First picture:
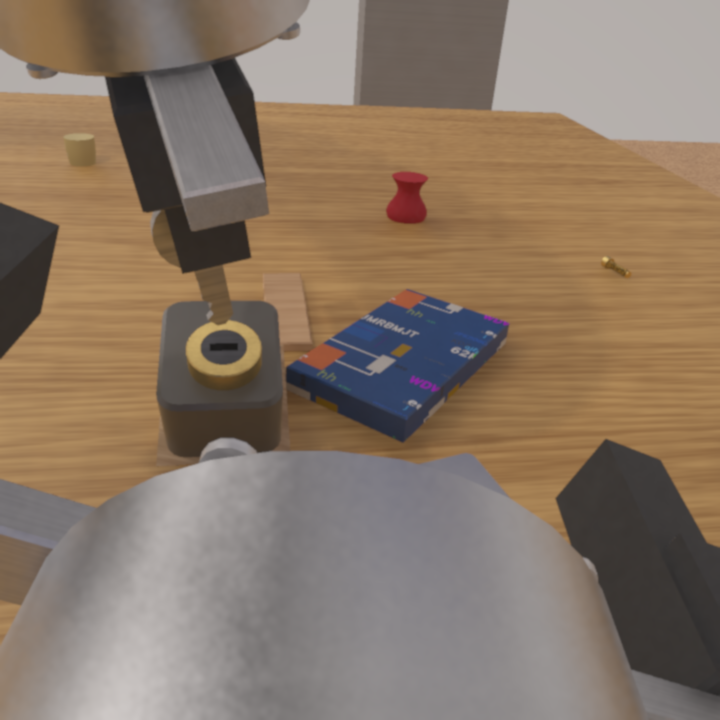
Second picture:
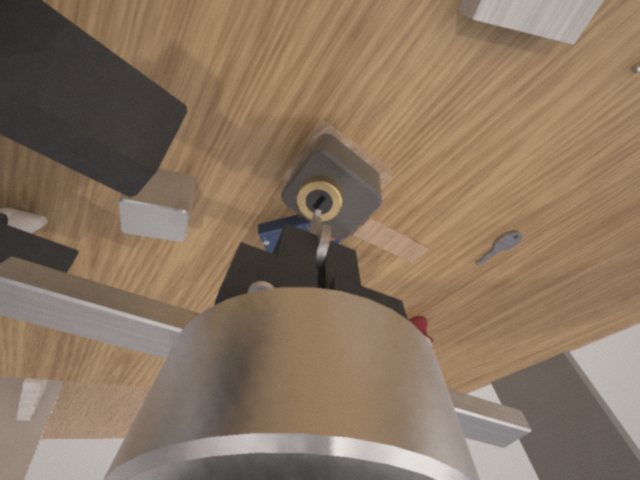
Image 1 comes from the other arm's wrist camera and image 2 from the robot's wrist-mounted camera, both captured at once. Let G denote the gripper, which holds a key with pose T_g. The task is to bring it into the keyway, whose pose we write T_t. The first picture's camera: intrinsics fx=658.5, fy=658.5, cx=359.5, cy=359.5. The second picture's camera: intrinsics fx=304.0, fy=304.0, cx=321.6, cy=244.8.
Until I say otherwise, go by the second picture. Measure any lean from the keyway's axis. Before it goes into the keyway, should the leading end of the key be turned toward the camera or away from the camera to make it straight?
toward
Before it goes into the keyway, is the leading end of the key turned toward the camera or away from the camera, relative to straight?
away
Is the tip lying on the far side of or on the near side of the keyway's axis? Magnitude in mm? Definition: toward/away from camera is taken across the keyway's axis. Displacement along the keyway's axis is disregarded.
0 mm
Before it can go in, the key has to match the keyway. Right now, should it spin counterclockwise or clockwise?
clockwise
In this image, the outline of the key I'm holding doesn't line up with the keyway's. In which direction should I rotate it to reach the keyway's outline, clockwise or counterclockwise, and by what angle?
Clockwise, 12.5°.
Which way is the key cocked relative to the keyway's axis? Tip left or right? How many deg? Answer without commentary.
Left, 5.8°
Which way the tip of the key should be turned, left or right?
It should be turned to the right.
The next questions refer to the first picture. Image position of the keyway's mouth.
[223, 346]
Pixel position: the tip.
[221, 322]
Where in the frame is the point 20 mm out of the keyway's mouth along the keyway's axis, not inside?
[220, 299]
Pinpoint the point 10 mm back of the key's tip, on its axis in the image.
[214, 295]
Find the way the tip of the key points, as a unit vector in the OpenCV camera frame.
[0.01, 0.67, 0.75]
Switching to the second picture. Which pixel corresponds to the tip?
[316, 213]
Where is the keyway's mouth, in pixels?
[319, 202]
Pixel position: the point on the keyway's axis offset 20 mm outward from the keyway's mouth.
[312, 224]
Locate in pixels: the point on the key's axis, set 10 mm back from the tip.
[315, 223]
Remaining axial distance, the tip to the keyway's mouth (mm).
11 mm
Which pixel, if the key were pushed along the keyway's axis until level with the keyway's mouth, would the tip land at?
[319, 202]
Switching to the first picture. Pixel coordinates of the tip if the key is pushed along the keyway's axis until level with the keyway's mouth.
[223, 346]
